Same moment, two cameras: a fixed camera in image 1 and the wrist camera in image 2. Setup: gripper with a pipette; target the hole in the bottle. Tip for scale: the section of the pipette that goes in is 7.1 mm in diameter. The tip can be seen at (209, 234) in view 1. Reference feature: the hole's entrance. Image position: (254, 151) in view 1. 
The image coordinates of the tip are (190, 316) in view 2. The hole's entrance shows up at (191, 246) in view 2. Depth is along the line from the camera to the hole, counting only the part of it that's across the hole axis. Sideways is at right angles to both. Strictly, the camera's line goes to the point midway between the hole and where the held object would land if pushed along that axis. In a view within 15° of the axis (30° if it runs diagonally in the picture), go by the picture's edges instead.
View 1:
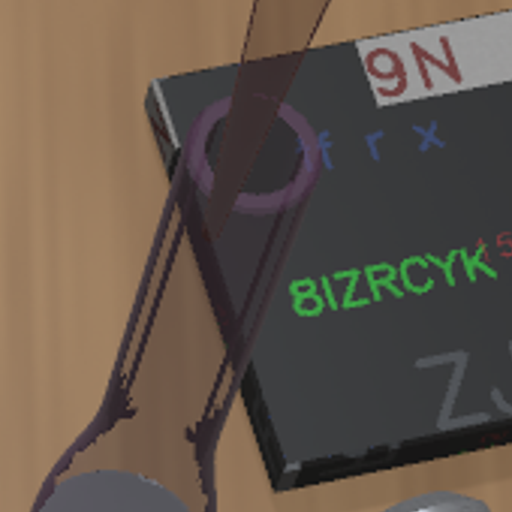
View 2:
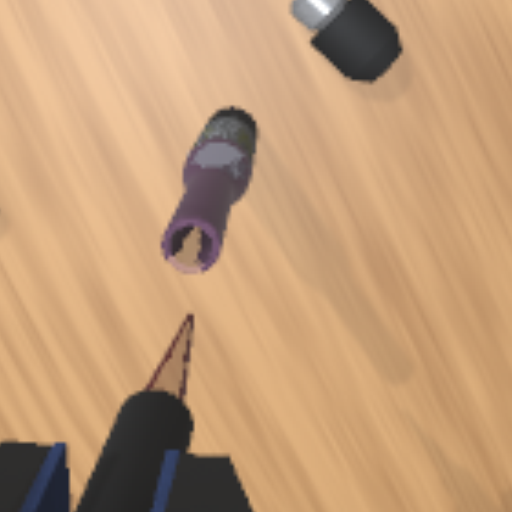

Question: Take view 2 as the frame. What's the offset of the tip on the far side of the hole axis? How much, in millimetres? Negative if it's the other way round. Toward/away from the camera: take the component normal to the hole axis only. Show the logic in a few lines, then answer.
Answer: View 2: tip at (190, 316), hole at (191, 246)
View 1: tip at (209, 234), hole at (254, 151)
Let g be the gap along the axis, d the offset away from view 2's camera, and s the offset to the right in view 2
s ≈ 3.9 mm
In view 2 it looks 12.8 mm out along the axis: 0.27 g + 0.96 d - 0.04 s = 12.8
In view 1 it looks -7.4 mm out along the axis: 0.52 g - 0.78 d - 0.35 s = -7.4
Solving: g = 6.1 mm, d = 11.8 mm
Final answer: 11.8
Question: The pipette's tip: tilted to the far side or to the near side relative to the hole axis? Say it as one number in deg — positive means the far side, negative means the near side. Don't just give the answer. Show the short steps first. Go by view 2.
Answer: If it were straight, the pipette would be seen about 20° from end-on
It's seen about 18° from end-on
Its back end leans 20 - 18 = 2° to the near side, so its tip points to the far side
Final answer: 2
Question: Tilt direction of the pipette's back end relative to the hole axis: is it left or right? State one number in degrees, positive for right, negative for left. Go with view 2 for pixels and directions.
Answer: -1
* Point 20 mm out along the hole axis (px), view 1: (298, 25)
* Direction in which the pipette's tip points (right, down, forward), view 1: [-0.04, 0.44, 0.90]
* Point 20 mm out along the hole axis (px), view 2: (180, 275)
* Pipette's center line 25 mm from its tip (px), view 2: (176, 360)
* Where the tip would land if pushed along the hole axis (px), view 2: (193, 306)
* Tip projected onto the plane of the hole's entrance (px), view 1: (198, 269)
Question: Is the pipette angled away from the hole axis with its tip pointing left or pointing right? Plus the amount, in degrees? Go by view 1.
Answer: 0°
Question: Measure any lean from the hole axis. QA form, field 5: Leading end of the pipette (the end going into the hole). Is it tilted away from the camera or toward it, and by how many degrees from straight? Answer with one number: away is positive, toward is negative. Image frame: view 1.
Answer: -2°
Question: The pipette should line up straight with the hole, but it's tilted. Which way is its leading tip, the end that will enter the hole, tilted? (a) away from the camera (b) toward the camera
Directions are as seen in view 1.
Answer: b
